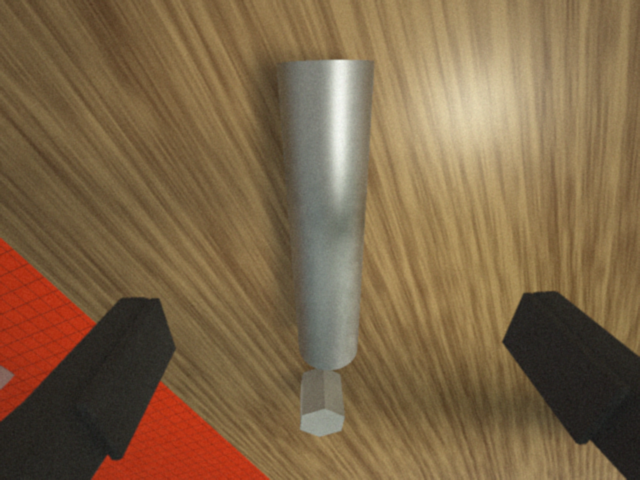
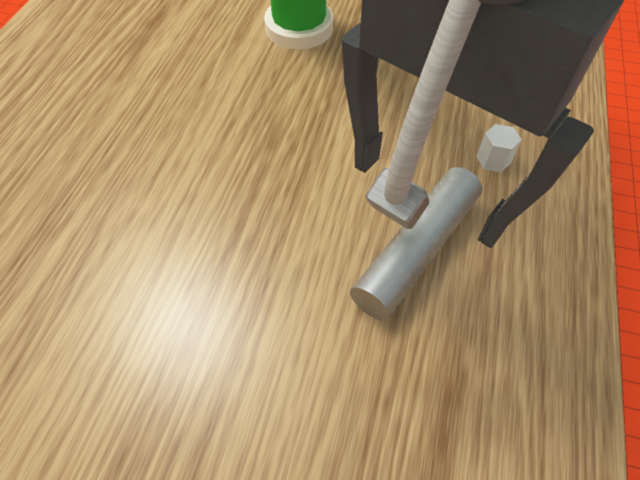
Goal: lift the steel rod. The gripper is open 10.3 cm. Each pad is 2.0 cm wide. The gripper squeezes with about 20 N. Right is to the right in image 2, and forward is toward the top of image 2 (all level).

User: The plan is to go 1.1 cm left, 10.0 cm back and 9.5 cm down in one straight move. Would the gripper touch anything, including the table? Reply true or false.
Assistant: true
